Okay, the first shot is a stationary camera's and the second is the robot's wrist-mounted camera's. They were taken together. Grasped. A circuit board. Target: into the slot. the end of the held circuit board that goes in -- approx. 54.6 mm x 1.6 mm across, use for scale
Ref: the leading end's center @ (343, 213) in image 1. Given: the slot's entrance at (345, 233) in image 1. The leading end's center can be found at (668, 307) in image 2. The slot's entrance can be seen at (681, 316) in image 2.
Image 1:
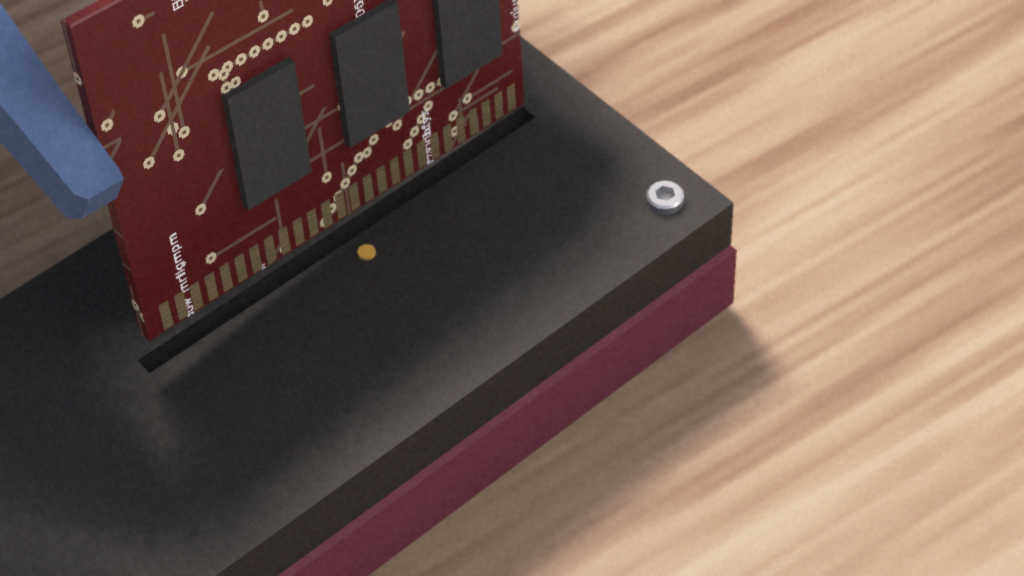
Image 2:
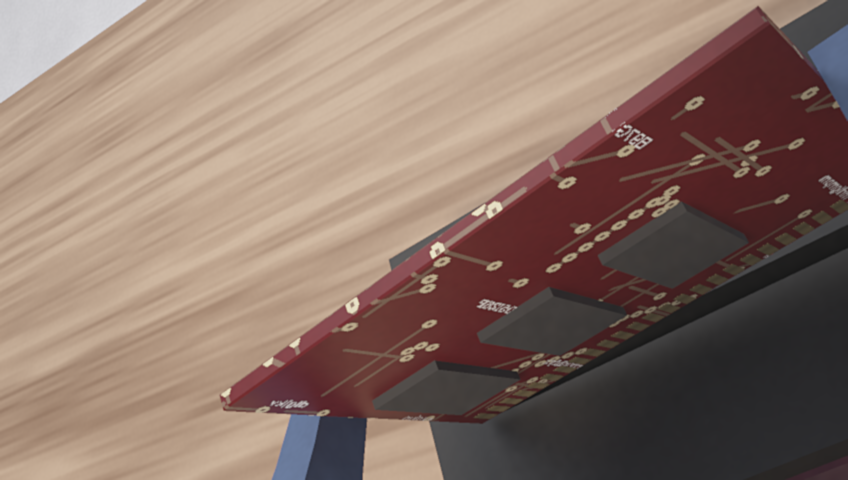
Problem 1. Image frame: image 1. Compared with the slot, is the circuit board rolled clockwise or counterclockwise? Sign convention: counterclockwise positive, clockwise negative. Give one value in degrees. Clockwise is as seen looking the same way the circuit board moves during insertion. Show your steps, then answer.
Across its leading end, its midline runs from (150, 335) to (515, 104)
Matched to the slot, that would run from (143, 328) to (522, 109)
So it's rolled about 3° counterclockwise
So: 3

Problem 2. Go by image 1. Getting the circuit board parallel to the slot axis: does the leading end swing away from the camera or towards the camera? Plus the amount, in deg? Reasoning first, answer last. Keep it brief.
If it were straight, the circuit board would be seen about 41° from end-on
It's seen about 49° from end-on
Its rear end leans 49 - 41 = 8° away from the camera, so its leading end points towards the camera
So: Away, 8 degrees

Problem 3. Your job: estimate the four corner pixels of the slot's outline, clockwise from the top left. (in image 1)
(137, 360), (522, 106), (535, 117), (149, 373)

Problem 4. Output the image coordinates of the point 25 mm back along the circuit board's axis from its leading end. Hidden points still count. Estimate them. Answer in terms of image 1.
(316, 33)

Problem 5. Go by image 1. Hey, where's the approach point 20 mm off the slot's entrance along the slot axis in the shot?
(324, 111)

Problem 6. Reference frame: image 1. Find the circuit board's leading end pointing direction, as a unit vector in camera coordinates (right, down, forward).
[0.05, 0.72, 0.69]

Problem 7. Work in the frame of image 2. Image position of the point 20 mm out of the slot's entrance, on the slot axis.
(604, 265)

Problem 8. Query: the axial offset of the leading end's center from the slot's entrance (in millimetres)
3.5 mm

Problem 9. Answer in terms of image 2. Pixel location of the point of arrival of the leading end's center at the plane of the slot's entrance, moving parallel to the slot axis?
(680, 315)

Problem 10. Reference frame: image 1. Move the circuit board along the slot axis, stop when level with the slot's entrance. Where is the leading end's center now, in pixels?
(346, 233)
